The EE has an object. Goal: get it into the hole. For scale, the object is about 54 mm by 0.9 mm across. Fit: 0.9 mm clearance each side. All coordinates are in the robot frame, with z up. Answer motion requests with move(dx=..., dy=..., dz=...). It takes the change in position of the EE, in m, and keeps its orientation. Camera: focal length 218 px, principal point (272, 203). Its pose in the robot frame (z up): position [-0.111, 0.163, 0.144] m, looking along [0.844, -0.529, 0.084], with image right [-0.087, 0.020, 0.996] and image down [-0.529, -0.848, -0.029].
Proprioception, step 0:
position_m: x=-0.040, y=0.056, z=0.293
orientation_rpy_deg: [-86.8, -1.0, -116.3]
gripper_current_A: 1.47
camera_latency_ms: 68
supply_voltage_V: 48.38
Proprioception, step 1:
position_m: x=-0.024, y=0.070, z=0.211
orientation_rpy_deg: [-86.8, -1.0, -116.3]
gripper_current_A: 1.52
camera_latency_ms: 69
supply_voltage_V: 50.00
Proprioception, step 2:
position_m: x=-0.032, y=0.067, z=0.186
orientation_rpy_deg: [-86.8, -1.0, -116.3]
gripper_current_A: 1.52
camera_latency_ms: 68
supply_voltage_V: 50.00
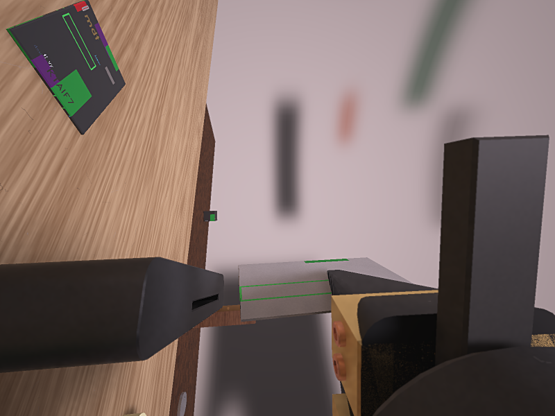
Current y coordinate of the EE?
0.067

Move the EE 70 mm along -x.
move(dx=-0.070, dy=0.000, dz=0.000)

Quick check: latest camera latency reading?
68 ms

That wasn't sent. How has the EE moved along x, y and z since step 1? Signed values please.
x=-0.008, y=-0.003, z=-0.025
